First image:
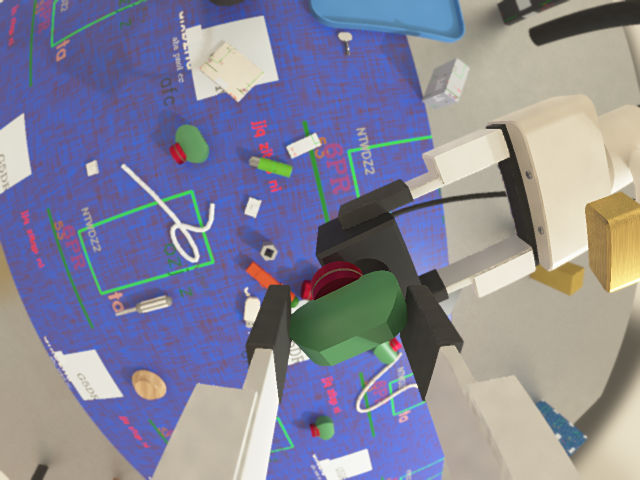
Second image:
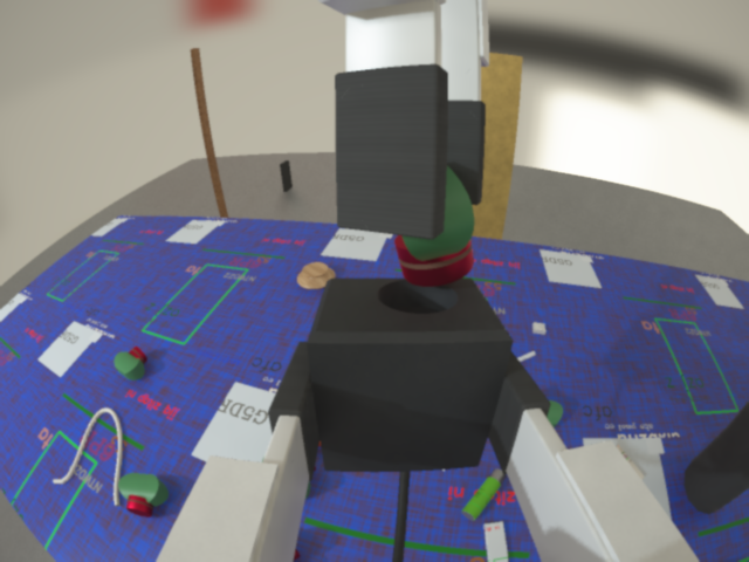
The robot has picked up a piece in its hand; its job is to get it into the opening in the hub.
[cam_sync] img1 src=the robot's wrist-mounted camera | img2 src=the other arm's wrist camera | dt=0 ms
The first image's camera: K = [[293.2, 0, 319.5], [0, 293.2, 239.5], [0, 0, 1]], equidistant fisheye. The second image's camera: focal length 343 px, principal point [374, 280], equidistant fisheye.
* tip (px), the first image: [336, 282]
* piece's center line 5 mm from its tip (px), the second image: [436, 256]
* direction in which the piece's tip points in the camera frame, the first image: [-0.16, -0.48, 0.86]
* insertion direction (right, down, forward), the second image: [0.00, 0.92, 0.38]
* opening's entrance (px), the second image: [417, 294]
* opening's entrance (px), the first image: [367, 282]
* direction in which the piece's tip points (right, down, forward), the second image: [0.26, 0.87, 0.43]
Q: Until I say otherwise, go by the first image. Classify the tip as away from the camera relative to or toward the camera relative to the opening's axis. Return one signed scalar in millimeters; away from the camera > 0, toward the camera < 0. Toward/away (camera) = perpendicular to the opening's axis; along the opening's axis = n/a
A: -5
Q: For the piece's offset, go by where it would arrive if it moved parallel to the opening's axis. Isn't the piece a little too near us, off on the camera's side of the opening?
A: Yes
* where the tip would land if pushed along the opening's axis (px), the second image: [437, 279]
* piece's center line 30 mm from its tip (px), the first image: [351, 327]
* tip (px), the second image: [438, 269]
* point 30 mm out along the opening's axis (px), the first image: [376, 314]
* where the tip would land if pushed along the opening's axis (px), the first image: [336, 279]
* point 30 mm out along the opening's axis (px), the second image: [421, 201]
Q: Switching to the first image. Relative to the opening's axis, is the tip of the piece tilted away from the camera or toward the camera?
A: toward
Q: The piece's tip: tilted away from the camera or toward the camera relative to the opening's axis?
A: toward
